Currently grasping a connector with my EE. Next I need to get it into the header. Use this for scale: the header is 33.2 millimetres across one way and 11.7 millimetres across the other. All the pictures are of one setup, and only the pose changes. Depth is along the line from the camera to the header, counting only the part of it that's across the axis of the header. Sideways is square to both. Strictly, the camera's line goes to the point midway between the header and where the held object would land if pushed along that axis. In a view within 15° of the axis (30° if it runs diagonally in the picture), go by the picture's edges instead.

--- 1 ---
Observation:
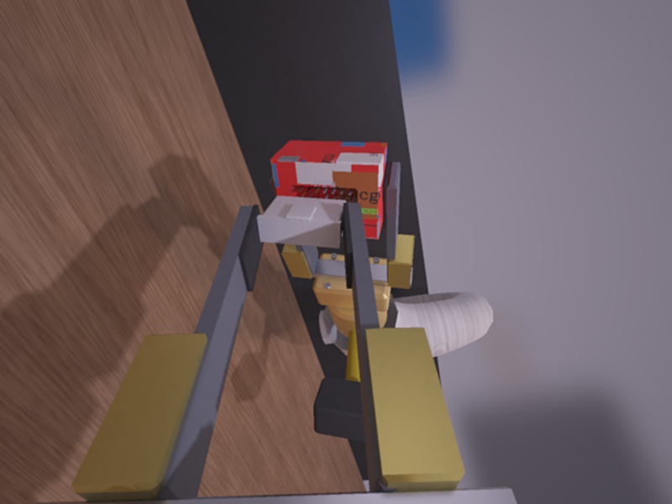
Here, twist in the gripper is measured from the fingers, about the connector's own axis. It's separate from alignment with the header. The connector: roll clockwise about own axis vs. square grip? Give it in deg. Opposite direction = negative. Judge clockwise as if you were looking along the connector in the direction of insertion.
1.2

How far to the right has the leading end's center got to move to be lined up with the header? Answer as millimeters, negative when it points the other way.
2.6

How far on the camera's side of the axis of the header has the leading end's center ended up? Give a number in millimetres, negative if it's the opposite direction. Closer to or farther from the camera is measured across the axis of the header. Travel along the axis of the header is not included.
-3.1

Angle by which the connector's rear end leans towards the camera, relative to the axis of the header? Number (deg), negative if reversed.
5.0
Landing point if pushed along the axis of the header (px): (316, 200)
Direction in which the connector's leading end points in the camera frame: [0.15, -0.52, 0.84]

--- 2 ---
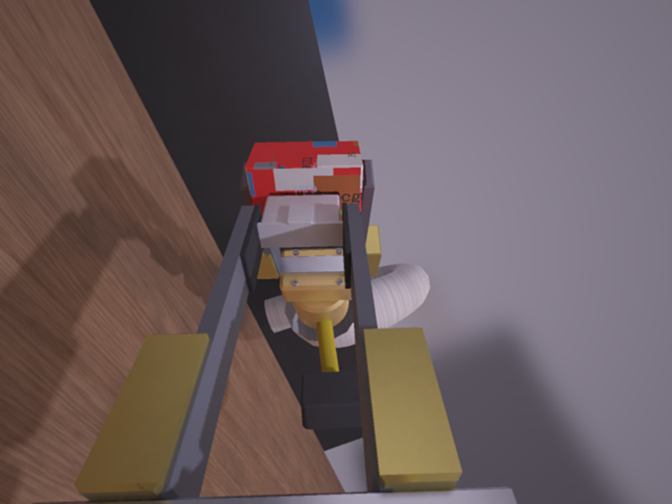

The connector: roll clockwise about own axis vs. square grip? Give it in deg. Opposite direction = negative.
0.0

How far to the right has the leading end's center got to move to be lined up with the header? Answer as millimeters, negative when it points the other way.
0.0

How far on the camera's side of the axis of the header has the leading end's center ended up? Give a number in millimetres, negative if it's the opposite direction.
0.0

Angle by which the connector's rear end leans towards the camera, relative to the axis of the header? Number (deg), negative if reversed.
0.0
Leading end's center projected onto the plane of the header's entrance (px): (304, 203)
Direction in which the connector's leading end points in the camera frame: [-0.03, -0.63, 0.78]

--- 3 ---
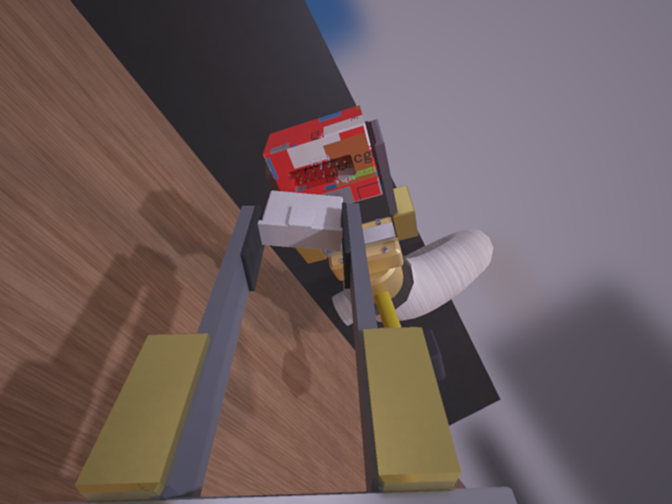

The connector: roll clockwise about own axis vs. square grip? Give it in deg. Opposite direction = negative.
4.8

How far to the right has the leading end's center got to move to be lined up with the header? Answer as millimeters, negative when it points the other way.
6.8

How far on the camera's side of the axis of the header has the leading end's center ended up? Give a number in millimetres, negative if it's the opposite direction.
-3.7

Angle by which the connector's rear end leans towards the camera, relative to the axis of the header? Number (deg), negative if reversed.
-6.1
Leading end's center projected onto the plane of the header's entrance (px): (308, 179)
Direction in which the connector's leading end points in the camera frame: [0.05, -0.70, 0.71]
